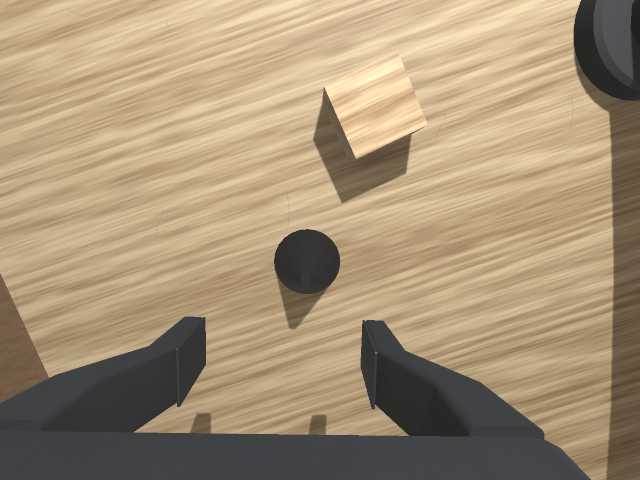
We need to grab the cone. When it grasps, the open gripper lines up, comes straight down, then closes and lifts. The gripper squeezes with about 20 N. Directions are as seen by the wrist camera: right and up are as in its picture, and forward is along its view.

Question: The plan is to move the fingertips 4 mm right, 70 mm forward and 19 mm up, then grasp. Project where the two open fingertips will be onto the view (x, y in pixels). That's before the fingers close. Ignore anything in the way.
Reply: [250, 274] and [354, 276]

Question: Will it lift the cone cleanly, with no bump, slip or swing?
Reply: Yes.

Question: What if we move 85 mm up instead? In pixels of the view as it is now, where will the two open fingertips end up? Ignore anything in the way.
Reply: [206, 123] and [361, 128]

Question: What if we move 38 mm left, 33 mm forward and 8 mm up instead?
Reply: [148, 304] and [274, 307]

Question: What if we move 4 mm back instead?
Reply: [202, 343] and [362, 346]

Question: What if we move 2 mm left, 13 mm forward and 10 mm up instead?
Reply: [211, 308] and [354, 311]
